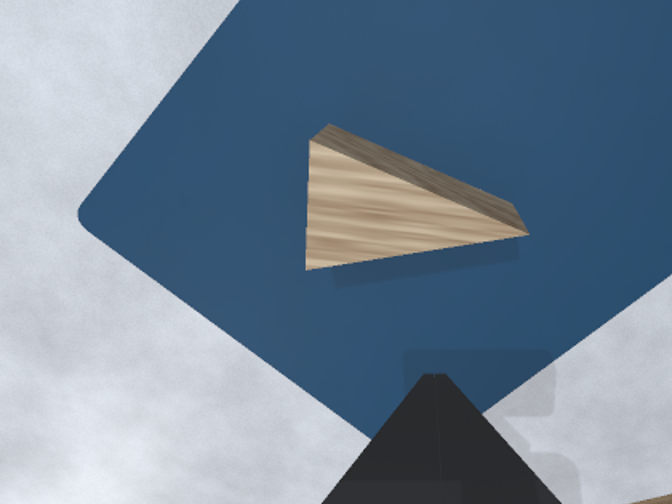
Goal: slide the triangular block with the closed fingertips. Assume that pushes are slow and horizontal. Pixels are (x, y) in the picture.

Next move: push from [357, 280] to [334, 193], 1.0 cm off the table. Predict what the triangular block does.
It slides, and turns clockwise by about 40° (seen from above).
